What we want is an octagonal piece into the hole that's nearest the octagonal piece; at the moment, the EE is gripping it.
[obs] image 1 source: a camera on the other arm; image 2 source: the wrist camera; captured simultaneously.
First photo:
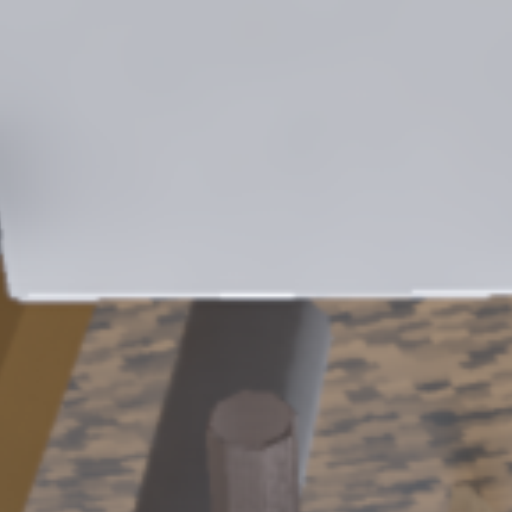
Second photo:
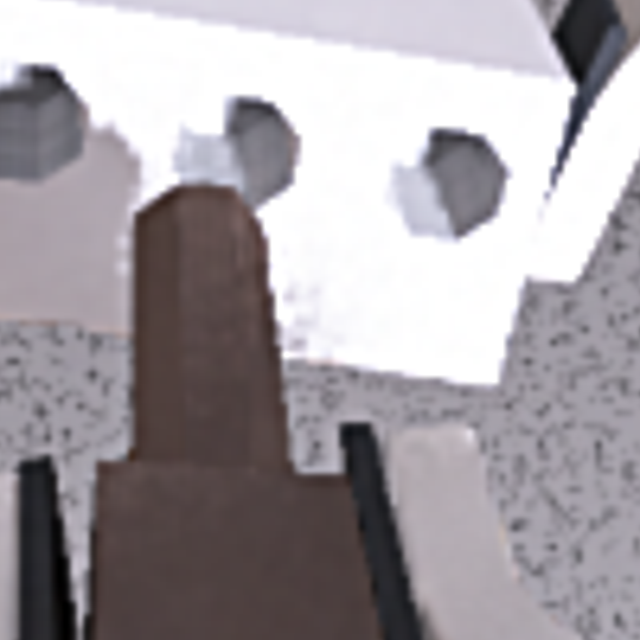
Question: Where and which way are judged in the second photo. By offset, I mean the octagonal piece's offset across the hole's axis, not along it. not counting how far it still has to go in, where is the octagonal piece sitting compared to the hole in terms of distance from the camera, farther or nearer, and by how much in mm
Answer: nearer, 3.1 mm
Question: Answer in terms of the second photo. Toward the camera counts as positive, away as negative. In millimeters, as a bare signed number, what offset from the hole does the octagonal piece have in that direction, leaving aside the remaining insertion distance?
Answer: 3.1
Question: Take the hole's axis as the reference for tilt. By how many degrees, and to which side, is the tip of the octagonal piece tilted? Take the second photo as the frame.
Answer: 2° to the right
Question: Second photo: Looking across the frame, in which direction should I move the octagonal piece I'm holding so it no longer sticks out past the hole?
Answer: To the right.
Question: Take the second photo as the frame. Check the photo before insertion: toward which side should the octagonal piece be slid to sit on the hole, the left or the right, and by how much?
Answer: The right, 4.2 mm
